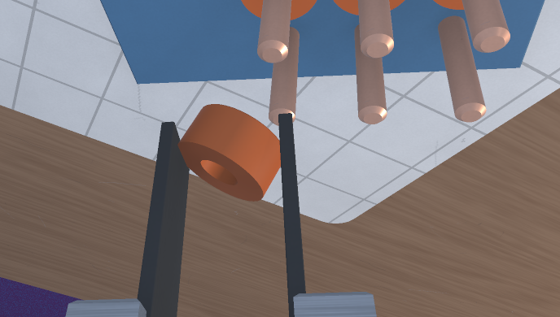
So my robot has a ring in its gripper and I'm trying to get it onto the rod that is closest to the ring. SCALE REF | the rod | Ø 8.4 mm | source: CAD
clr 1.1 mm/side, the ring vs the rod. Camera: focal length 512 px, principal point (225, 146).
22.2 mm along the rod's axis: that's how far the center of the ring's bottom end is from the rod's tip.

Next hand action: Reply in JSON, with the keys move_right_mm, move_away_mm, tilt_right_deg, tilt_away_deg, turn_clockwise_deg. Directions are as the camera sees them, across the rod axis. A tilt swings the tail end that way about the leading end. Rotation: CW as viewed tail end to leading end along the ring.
{"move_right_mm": 5.4, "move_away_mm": -7.6, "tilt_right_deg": 23, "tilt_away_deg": -12, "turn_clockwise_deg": 0}
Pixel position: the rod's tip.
(272, 55)
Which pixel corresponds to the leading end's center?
(242, 134)
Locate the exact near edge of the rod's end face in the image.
(273, 48)
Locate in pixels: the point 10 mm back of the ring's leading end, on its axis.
(223, 166)
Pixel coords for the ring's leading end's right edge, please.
(285, 156)
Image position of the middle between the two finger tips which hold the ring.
(230, 143)
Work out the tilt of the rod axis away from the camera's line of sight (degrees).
43
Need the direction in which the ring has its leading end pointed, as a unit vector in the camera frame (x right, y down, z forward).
[0.50, -0.79, 0.37]
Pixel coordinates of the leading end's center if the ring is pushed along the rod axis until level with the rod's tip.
(250, 73)
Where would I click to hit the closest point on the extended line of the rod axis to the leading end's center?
(266, 118)
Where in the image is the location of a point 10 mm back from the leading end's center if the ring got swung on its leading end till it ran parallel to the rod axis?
(238, 166)
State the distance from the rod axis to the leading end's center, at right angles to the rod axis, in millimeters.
9
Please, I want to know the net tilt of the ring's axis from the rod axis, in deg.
25
